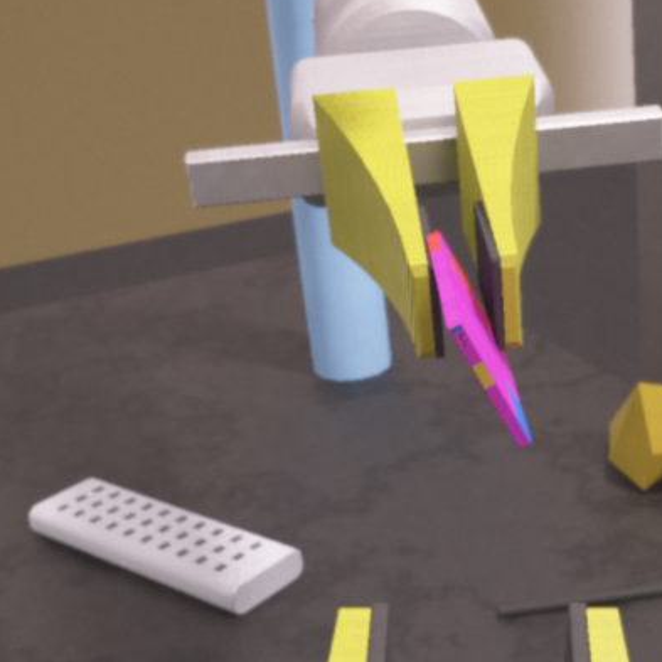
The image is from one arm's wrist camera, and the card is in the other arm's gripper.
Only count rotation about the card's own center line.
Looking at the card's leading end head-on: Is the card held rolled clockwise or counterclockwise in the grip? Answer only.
Counterclockwise

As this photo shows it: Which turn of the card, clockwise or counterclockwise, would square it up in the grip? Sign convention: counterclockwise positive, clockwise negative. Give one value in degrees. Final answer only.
-23

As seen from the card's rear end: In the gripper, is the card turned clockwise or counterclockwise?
Clockwise

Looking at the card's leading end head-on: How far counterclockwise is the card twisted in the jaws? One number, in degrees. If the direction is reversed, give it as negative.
23
